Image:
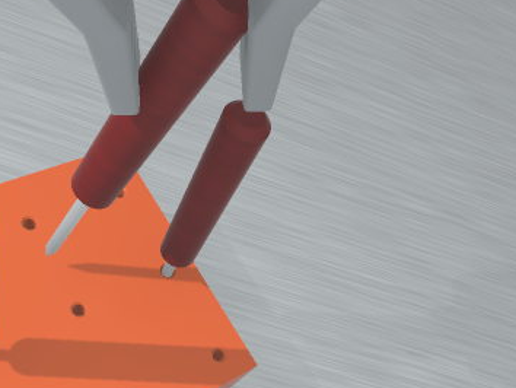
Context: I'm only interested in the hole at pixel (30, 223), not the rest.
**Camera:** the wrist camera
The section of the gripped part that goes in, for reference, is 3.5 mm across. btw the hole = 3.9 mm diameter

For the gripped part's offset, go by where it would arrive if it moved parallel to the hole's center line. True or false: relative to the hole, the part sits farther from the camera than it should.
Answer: False

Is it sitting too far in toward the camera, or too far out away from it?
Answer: Too far in toward the camera

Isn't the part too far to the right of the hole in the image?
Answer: Yes

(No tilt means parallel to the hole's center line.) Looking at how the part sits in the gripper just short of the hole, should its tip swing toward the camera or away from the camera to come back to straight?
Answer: Its tip should swing 2° toward the camera.

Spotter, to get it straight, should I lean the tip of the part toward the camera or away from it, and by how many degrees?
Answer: Toward the camera, 2°

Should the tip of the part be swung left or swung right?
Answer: It should be swung right.
